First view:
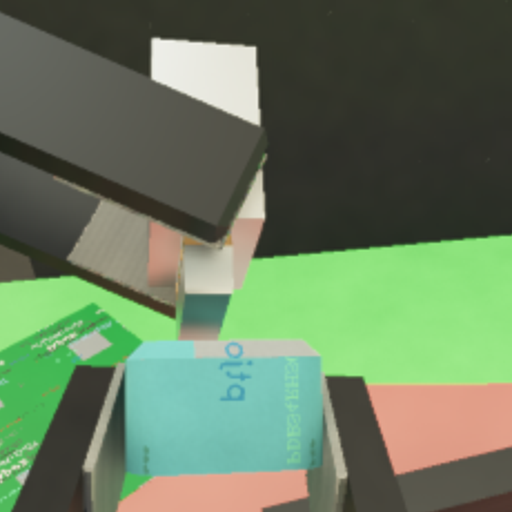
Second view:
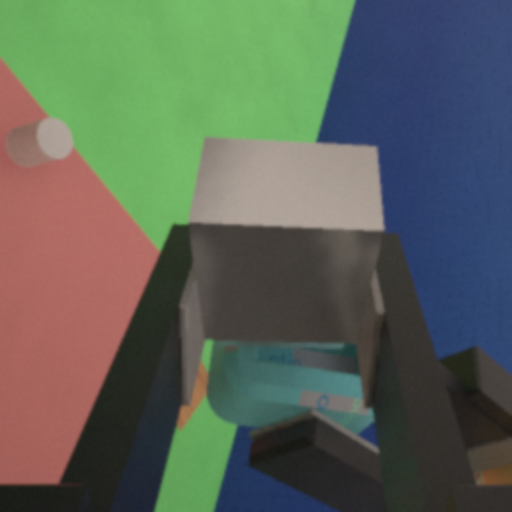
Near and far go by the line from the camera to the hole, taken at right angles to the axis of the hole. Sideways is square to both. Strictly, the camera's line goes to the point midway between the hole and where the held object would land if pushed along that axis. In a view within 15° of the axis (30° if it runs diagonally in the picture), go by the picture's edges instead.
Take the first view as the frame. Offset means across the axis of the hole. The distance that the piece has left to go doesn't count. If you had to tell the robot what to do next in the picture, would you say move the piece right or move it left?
I'd say move it right.

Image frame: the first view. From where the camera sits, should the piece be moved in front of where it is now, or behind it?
in front

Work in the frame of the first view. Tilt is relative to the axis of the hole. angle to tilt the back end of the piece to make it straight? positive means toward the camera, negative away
+17°

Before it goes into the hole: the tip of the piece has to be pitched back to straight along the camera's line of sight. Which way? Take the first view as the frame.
Away from the lens

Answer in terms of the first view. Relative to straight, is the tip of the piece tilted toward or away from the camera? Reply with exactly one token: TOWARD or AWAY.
TOWARD
